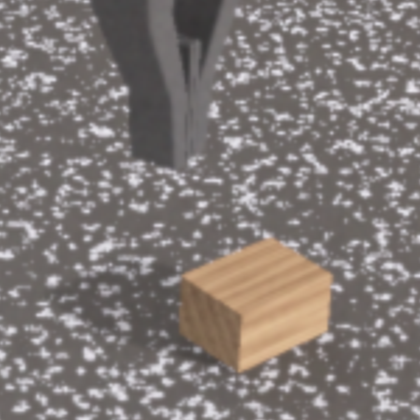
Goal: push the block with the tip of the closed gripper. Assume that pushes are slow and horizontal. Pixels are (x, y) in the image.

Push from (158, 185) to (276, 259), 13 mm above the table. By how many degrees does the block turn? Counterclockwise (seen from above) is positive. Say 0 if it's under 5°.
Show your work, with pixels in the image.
In the image, it goes mostly right.
The center of mass is at (255, 303). Projected to the push's height, it's at (255, 292).
The push's line passes above the center of mass.
Pushing right, above the center of mass, turns it clockwise.
Answer: -24
